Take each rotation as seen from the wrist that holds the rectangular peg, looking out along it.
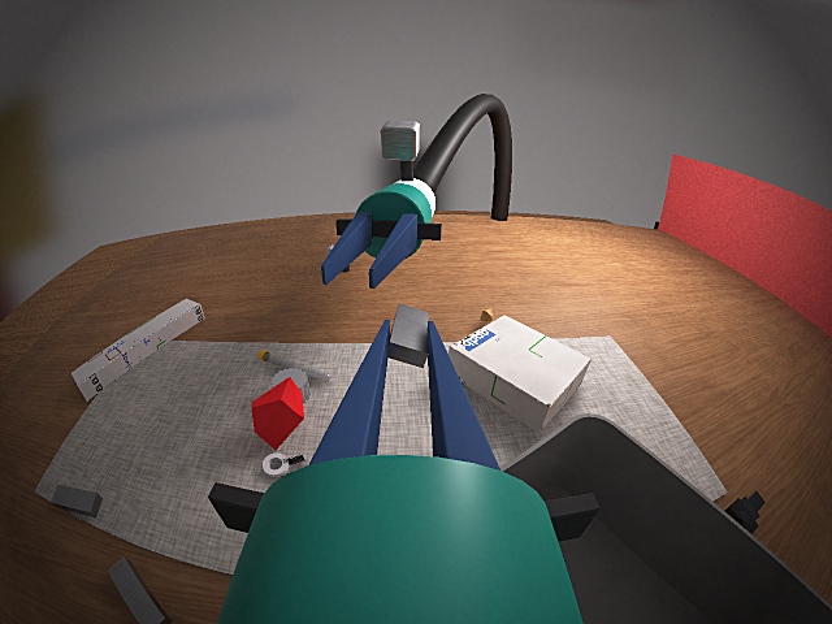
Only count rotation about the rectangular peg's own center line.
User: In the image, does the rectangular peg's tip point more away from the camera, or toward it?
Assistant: Away

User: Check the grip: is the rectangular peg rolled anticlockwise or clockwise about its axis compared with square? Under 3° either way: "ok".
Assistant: Clockwise
